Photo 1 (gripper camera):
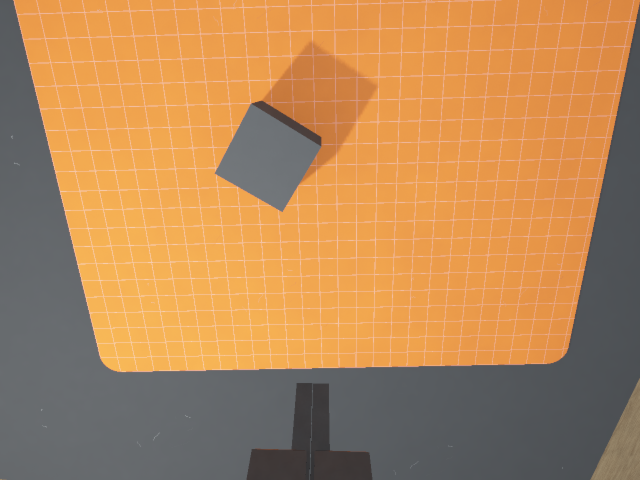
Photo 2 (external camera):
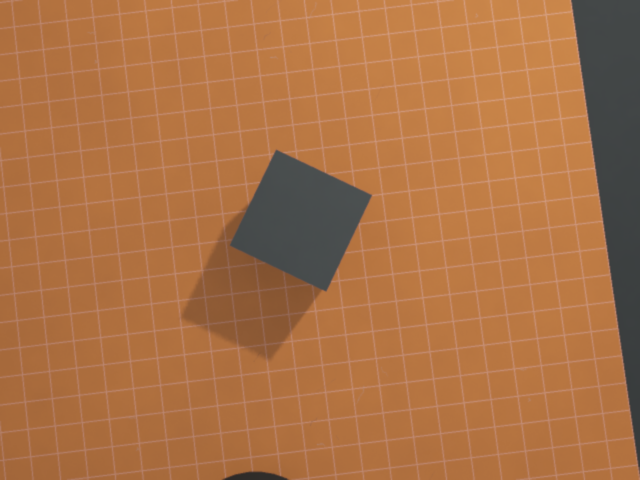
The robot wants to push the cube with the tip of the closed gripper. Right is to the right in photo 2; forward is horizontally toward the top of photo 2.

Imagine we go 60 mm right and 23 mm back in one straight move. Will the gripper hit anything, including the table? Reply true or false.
false
